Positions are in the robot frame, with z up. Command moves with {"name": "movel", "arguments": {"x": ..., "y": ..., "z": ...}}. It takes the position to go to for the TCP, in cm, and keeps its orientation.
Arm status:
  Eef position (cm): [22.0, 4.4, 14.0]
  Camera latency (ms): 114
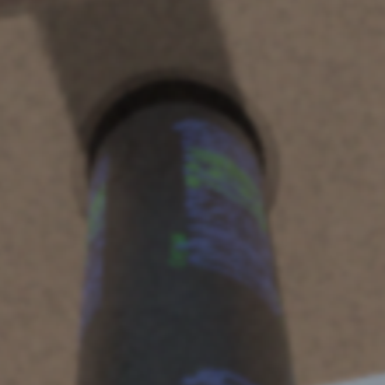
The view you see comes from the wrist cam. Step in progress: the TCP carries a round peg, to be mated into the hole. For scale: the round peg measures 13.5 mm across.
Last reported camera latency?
114 ms

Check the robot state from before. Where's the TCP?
[22.0, 4.4, 14.0]
